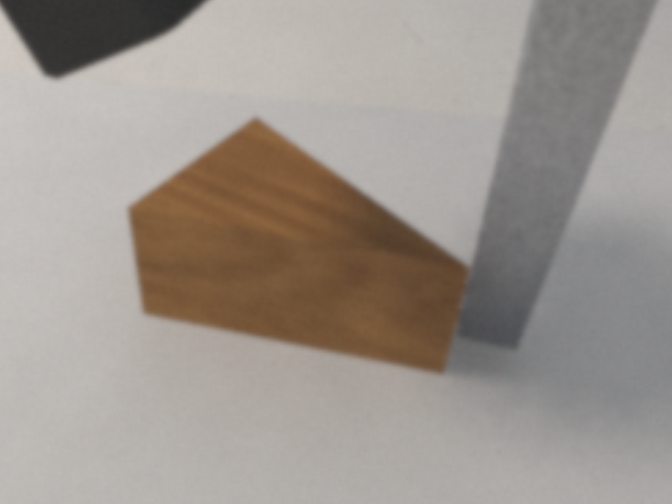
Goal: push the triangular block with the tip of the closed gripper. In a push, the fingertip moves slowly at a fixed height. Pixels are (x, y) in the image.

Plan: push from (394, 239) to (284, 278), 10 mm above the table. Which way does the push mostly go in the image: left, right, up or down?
left

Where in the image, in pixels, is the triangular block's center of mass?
(276, 245)

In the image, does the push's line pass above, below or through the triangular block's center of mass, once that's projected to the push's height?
Below it

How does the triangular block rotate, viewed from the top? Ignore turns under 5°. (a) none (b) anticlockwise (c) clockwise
c
